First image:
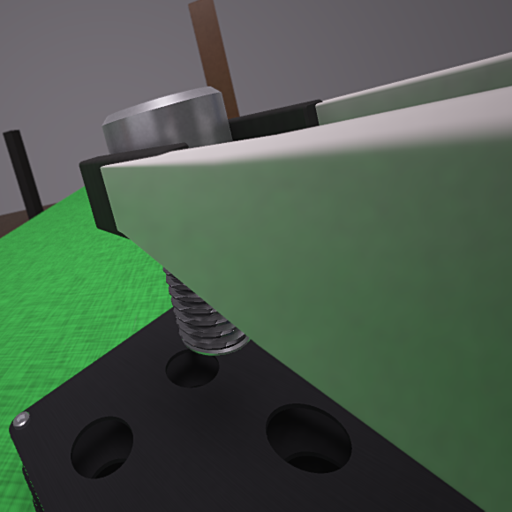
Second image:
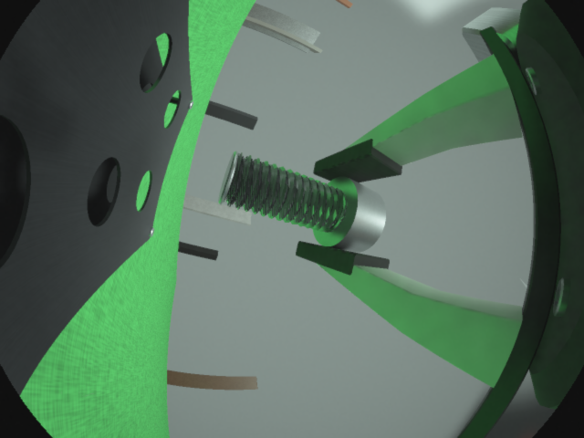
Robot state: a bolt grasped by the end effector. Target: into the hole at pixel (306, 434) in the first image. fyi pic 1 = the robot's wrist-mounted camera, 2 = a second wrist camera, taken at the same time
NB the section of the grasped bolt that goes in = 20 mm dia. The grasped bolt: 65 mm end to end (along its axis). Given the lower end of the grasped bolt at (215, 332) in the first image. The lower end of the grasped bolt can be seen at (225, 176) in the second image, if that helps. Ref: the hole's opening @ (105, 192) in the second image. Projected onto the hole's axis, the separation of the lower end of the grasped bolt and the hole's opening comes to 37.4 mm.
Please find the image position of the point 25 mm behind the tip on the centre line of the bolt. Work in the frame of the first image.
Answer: (194, 248)
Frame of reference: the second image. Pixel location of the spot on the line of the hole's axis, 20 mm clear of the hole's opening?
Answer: (160, 208)
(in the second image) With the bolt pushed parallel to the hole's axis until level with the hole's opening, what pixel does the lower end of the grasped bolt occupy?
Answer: (129, 149)
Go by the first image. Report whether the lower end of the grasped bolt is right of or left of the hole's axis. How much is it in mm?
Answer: left, 17.2 mm
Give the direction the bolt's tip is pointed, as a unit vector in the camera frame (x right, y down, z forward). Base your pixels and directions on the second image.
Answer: [-0.88, -0.25, -0.41]
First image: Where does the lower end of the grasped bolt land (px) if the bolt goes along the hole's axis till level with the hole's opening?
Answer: (245, 450)
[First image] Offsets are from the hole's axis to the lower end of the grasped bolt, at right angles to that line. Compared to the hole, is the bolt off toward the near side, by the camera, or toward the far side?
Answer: Toward the near side, 5.1 mm.
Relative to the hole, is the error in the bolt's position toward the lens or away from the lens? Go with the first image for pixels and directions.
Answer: Toward the lens
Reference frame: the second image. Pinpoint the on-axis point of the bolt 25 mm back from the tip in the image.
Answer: (289, 196)
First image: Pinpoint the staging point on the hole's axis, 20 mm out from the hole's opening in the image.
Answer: (291, 372)
